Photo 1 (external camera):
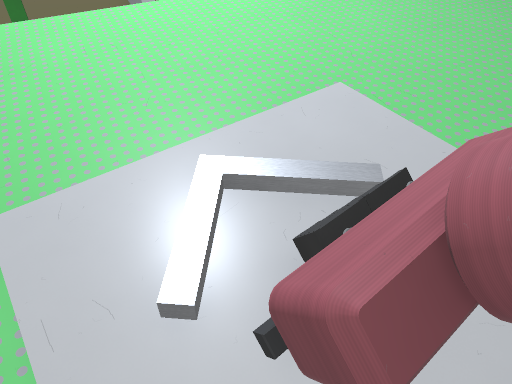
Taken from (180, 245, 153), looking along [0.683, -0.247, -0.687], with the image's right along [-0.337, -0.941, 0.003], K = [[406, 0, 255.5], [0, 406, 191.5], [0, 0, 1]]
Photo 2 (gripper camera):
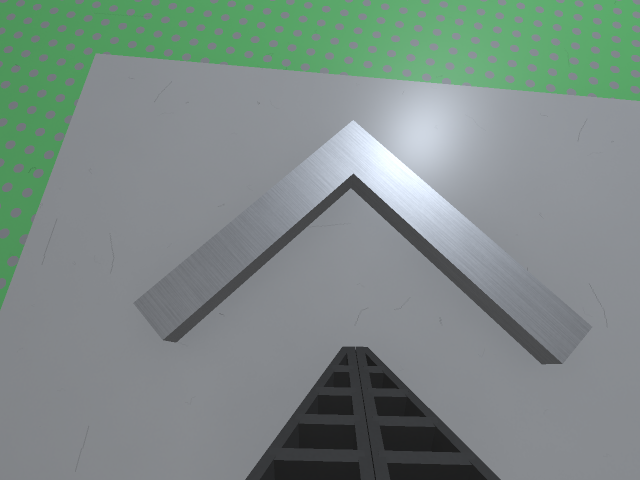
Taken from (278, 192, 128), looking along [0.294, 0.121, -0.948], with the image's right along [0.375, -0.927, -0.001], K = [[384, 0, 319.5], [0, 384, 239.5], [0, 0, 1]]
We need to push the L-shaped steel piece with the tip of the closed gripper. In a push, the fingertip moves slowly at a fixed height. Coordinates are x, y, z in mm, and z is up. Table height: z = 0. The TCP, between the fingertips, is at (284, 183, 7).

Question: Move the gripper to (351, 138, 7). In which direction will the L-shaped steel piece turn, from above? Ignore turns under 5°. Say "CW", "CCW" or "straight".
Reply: CCW

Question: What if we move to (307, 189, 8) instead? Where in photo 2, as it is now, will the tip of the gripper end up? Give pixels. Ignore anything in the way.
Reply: (364, 283)

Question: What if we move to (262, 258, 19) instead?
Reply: (75, 332)
